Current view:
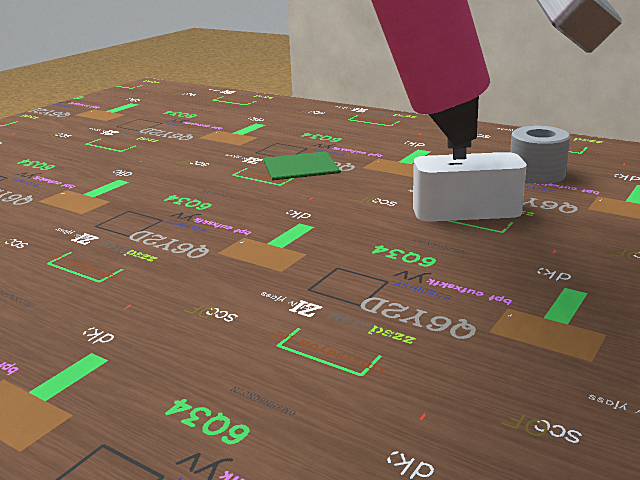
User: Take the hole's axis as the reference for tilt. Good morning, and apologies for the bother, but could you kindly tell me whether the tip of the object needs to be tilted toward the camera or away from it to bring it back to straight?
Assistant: Away
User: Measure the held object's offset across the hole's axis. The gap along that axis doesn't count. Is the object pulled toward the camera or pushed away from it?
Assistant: pulled
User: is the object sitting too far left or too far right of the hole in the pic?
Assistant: too far right
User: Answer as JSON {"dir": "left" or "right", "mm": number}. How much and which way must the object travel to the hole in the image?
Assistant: {"dir": "left", "mm": 2.6}
